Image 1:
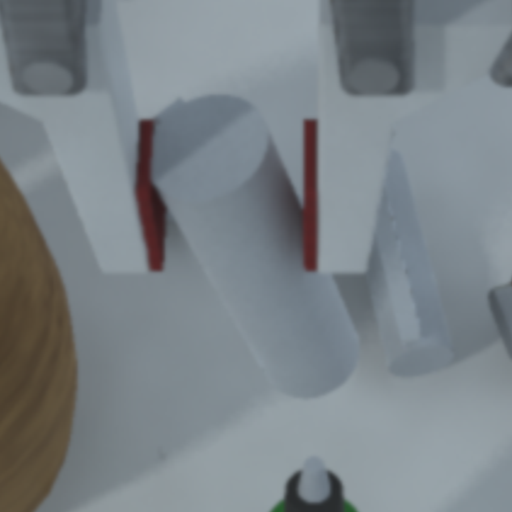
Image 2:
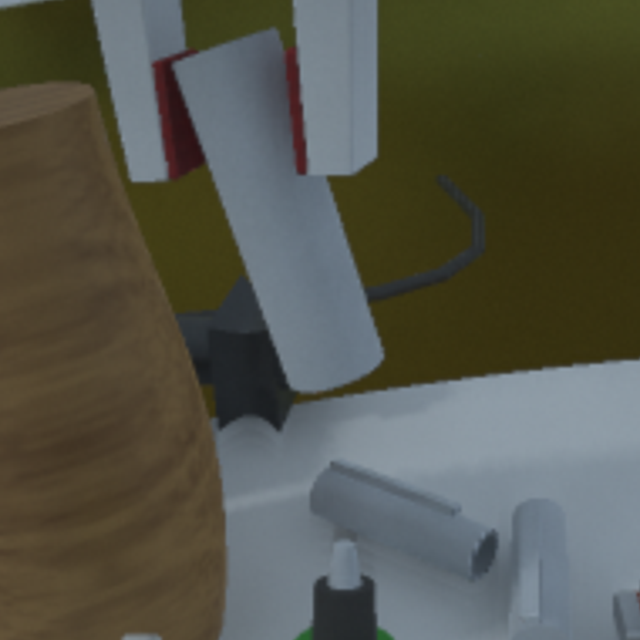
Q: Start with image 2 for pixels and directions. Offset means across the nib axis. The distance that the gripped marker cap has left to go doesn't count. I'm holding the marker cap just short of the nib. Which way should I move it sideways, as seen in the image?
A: Right.
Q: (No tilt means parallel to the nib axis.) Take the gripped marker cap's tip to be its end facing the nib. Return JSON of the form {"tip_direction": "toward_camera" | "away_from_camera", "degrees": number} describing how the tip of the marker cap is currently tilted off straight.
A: {"tip_direction": "away_from_camera", "degrees": 11}
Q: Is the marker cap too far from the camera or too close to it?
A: Too close to the camera, by 2.5 mm.
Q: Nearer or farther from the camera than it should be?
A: nearer
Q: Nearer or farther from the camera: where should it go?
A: farther
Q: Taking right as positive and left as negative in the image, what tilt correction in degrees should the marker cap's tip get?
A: -18°
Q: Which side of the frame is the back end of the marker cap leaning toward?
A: Left
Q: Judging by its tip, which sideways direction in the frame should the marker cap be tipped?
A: Left
